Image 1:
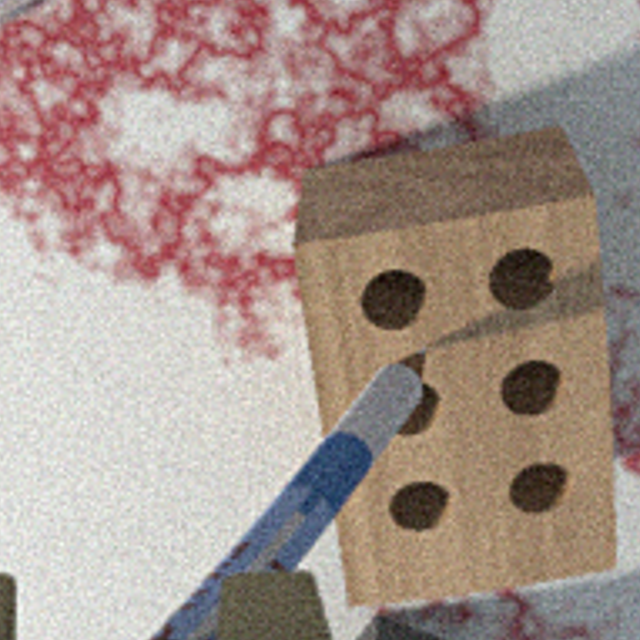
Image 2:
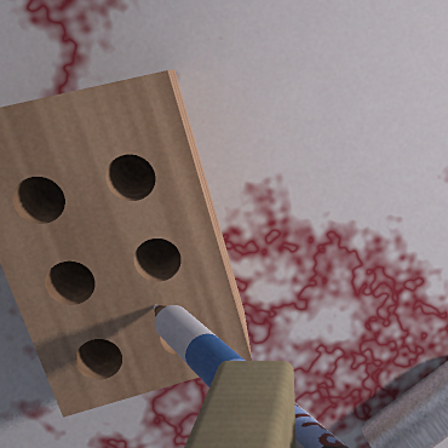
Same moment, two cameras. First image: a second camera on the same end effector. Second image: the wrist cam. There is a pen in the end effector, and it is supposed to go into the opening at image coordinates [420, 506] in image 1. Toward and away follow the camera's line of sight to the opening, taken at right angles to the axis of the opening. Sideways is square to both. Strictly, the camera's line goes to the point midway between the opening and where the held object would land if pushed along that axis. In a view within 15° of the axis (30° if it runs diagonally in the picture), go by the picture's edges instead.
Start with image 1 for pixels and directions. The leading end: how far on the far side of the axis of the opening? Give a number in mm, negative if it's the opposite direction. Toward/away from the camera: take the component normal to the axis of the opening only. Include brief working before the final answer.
Leading end at [425, 349], opening at [420, 506]
Gap along the axis ≈ 0.3 mm
Pushed straight in, it lands at [425, 348]
Its miss has a component of 157.6 px to the near side
Scale that way ≈ 5.41 px/mm
Offset = 157.6 / 5.41 = 29.1 mm
=> -29.1
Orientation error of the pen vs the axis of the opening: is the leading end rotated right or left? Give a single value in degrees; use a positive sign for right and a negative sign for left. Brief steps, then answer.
Leading end at [425, 349]
50 mm back along its center line: [283, 535]
If it were straight, that would be at [436, 547]
The difference has a component of 154.2 px left
At about 8.83 px/mm, that's 154.2 / 8.83 = 17.5 mm
Its back end leans asin(17.5 / 50) = 20° that way, so its leading end points right
=> 20
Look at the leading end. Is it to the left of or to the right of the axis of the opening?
Right
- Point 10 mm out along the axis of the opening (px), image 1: [421, 543]
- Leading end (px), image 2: [155, 306]
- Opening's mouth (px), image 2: [130, 178]
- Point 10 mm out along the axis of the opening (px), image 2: [125, 186]
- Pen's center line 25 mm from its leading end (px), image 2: [193, 342]
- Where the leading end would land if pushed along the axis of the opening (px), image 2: [155, 305]
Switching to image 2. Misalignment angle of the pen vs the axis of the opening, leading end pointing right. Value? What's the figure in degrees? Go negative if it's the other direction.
-18
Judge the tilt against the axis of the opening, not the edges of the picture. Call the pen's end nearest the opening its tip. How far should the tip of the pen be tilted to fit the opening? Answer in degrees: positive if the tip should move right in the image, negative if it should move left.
+18°
